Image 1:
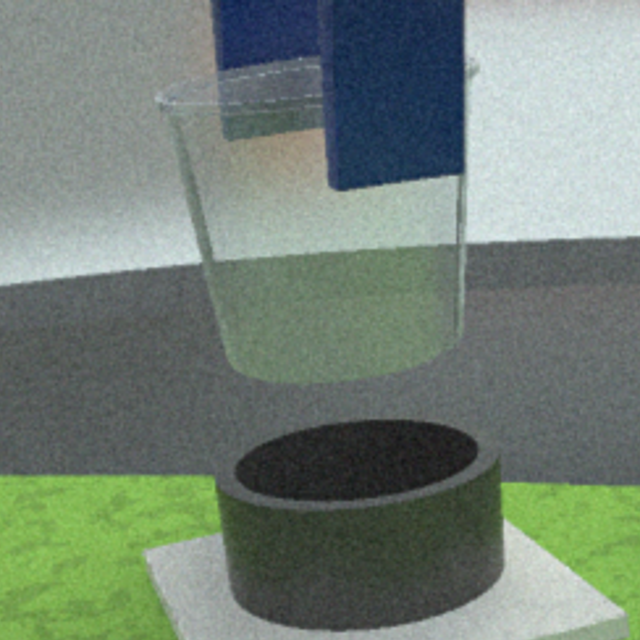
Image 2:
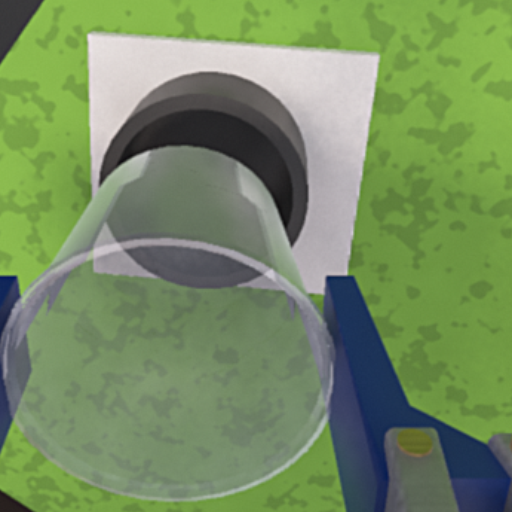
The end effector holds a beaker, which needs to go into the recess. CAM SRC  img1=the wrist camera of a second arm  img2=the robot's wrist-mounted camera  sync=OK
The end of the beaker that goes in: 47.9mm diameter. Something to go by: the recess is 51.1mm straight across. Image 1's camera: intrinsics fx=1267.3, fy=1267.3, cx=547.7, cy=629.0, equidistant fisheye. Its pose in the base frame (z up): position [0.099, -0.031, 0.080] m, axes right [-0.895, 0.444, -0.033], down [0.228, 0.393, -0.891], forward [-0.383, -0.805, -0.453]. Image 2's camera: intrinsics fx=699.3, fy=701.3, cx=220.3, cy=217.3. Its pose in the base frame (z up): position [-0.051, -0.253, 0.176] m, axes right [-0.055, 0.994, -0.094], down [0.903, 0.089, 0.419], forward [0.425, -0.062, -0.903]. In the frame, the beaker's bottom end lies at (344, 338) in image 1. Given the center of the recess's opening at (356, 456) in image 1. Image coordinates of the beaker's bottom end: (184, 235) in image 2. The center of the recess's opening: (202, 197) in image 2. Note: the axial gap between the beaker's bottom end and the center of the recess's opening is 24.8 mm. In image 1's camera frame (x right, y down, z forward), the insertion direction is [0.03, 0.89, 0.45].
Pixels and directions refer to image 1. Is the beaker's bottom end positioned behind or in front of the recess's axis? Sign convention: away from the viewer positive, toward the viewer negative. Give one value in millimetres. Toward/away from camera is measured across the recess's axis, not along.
1.6
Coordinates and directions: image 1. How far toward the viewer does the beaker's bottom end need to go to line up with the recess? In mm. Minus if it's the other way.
1.6
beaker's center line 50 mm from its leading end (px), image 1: (318, 95)
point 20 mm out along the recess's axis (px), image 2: (193, 228)
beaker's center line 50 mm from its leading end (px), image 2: (170, 369)
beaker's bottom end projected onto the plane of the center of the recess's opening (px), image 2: (196, 196)
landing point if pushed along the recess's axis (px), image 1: (355, 454)
